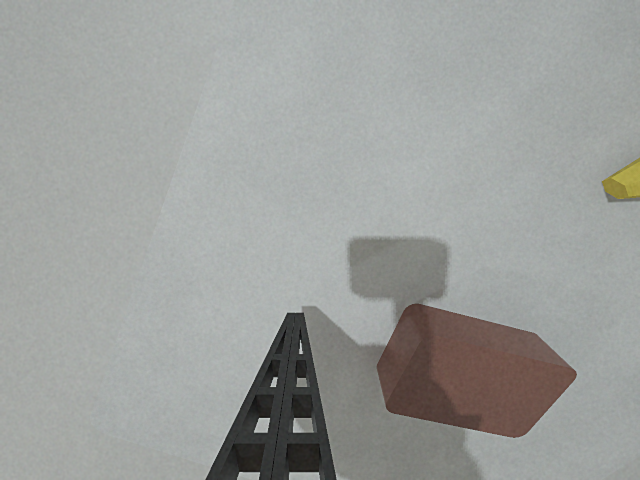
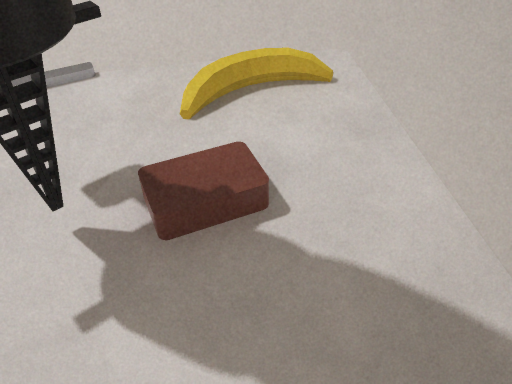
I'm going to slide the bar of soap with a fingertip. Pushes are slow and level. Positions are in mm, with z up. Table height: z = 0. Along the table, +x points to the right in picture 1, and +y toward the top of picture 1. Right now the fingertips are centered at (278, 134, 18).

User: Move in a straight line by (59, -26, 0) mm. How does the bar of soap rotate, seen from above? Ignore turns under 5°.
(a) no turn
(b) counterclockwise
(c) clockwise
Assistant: a

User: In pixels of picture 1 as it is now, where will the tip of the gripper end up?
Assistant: (425, 364)

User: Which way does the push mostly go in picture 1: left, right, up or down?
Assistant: right
